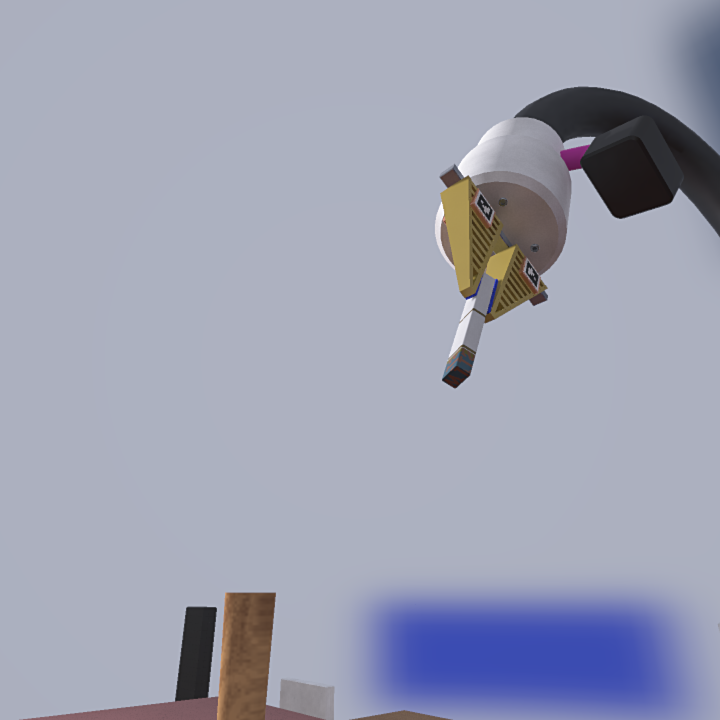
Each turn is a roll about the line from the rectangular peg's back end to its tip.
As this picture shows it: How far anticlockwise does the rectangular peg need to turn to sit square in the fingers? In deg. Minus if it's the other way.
-21
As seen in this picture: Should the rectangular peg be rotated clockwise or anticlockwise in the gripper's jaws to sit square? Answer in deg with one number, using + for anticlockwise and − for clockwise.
-21
